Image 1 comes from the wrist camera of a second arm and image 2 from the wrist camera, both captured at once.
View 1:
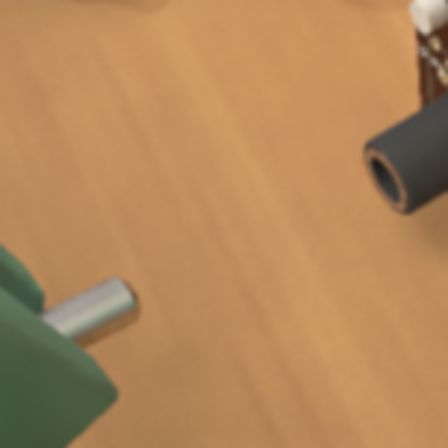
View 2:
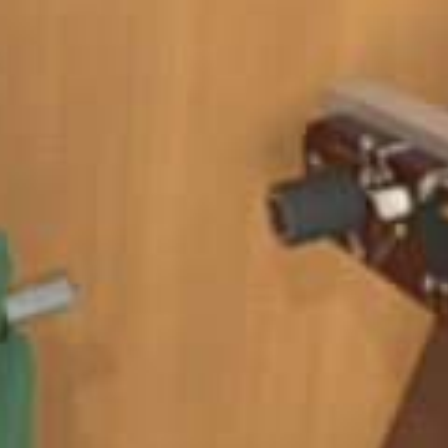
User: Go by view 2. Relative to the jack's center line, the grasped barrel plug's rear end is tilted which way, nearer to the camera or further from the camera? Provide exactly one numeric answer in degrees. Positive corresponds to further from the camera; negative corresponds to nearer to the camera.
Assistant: -6
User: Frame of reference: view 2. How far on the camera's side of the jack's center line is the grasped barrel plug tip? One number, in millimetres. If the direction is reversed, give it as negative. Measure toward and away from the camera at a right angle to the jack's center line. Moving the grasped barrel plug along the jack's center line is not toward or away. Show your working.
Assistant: View 2: leading end at (71, 286), jack at (278, 217)
View 1: leading end at (132, 295), jack at (385, 179)
Let g be the gap along the axis, d the offset away from view 2's camera, and s the offset downward in view 2
s ≈ 2.1 mm
In view 2 it looks 29.1 mm out along the axis: 0.93 g + 0.36 d = 29.1
In view 1 it looks -3.4 mm across the axis (down is positive): 0.87 d + 0.5 s = -3.4
Solving: g = 33.3 mm, d = -5.1 mm
Final answer: 5.1
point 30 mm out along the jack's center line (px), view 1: (168, 311)
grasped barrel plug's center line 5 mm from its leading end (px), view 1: (91, 316)
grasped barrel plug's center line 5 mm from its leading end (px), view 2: (37, 297)
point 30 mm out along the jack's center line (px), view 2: (84, 267)
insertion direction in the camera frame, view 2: [0.93, -0.24, 0.28]
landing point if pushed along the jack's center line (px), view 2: (294, 227)
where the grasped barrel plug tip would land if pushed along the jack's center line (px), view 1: (381, 146)
